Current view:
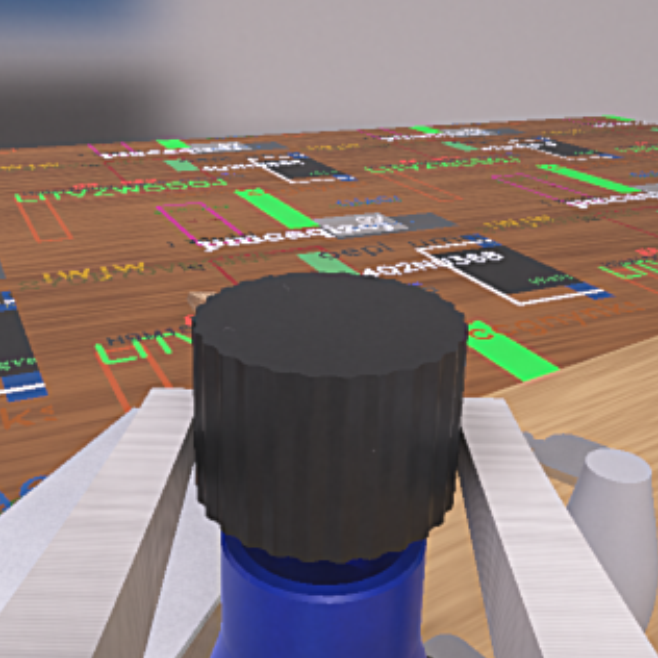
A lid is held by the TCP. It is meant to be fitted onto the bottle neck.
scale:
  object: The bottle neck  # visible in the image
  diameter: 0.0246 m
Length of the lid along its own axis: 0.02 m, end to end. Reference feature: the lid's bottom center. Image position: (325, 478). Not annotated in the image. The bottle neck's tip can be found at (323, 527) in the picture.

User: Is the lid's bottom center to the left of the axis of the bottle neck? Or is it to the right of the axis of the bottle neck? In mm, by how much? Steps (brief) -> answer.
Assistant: Bottom at (325, 478), bottle neck at (323, 527)
Gap along the axis ≈ 6.8 mm
Pushed straight on, it lands at (323, 528)
Its miss has a component of 0.0 px to the right
Scale that way ≈ 8.37 px/mm
Offset = 0.0 / 8.37 = 0.0 mm
=> 0.0 mm

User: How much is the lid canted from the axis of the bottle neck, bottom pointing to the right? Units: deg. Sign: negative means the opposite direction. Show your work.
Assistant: Bottom at (325, 478)
20 mm back along its center line: (330, 319)
If it were straight, that would be at (330, 319)
The difference has a component of 0.2 px to the right
At about 9.07 px/mm, that's 0.2 / 9.07 = 0.0 mm
Its back end leans asin(0.0 / 20) = 0° that way
=> 0

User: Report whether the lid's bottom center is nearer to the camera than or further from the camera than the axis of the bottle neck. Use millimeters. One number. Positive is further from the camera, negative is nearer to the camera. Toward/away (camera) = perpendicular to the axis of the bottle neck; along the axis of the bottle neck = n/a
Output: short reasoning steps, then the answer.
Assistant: Bottom at (325, 478), bottle neck at (323, 527)
Gap along the axis ≈ 6.8 mm
Pushed straight on, it lands at (323, 528)
Its miss has a component of 0.5 px nearer to the camera
Scale that way ≈ 5.16 px/mm
Offset = 0.5 / 5.16 = 0.1 mm
=> -0.1

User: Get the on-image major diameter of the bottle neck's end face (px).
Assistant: 198

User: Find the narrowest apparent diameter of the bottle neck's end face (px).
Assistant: 122

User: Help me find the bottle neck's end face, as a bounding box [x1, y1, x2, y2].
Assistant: [224, 473, 422, 595]

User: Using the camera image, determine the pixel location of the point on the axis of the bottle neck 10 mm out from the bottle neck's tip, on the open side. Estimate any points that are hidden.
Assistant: (326, 454)

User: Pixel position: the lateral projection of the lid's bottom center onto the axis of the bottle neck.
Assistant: (325, 478)
